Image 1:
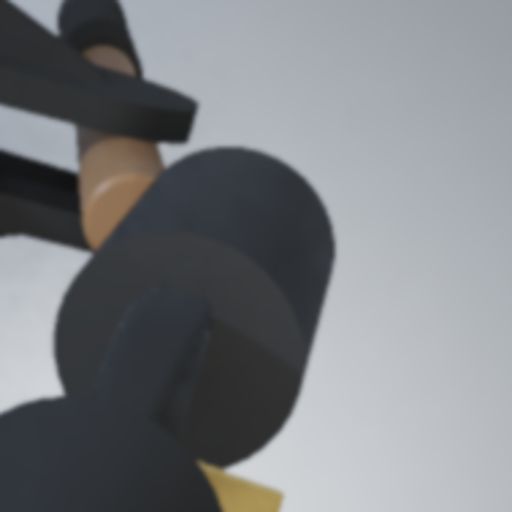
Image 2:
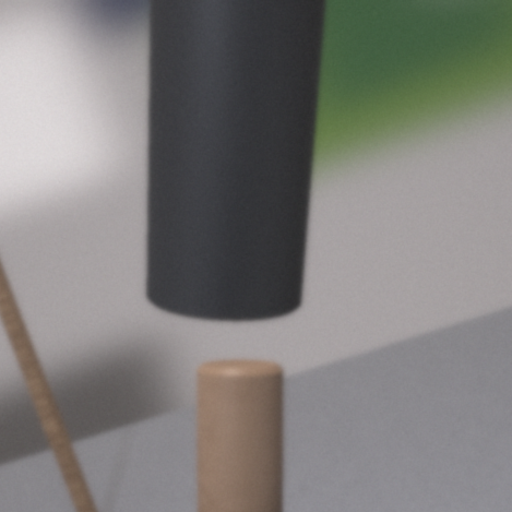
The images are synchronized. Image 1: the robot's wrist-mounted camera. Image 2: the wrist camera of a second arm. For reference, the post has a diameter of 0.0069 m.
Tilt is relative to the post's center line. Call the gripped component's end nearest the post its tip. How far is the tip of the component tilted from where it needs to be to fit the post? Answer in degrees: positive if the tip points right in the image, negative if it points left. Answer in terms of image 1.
+13°
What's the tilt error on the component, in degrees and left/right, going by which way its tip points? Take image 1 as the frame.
13° right
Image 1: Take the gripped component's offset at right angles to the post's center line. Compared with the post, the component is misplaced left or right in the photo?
Right
